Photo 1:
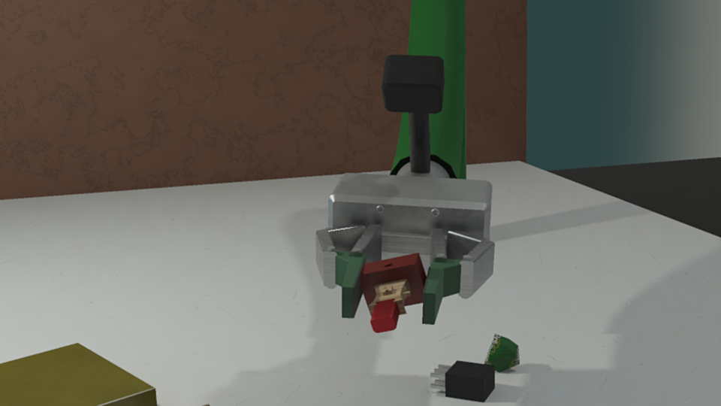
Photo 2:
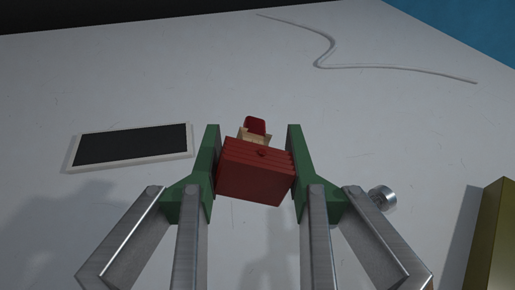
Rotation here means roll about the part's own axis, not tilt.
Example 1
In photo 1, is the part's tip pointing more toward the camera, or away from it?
Toward
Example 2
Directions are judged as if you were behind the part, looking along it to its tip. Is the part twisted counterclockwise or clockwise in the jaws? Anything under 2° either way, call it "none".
Clockwise
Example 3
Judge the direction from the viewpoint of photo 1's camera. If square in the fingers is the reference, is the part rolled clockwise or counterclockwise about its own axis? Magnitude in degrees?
Counterclockwise, 17°
